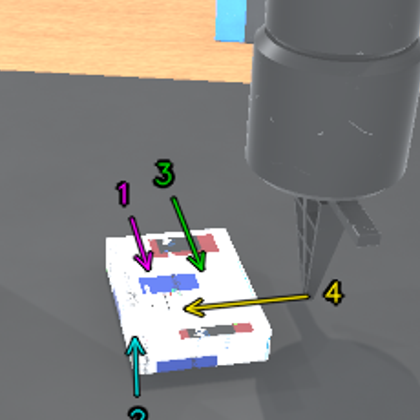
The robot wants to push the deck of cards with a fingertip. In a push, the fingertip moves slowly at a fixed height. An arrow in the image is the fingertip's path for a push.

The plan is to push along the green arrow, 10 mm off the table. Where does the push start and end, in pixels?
From (173, 198) to (201, 269)

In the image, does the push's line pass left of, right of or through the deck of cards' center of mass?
Right of it

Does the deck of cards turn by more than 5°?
Yes.
